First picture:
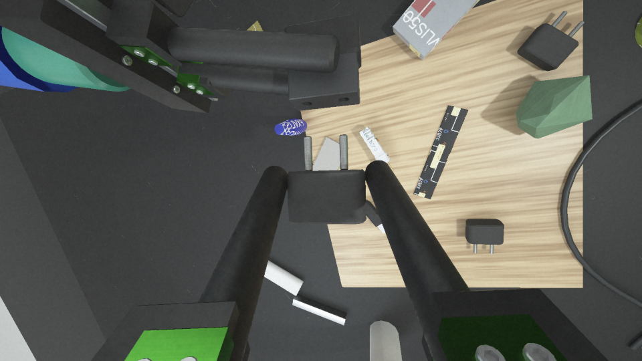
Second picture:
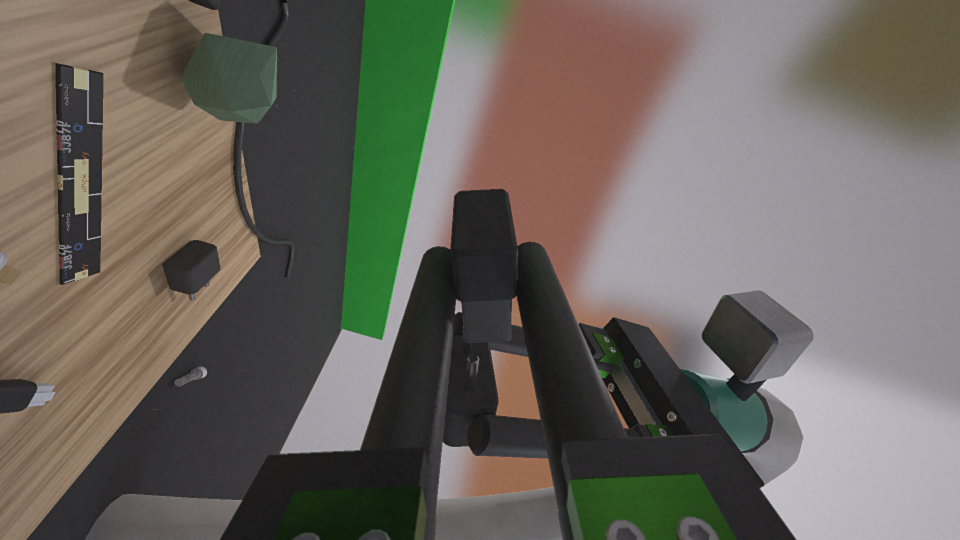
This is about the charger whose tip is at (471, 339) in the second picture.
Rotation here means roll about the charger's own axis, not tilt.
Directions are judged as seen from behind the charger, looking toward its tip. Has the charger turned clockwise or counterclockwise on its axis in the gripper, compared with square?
Counterclockwise
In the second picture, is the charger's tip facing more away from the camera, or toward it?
Toward
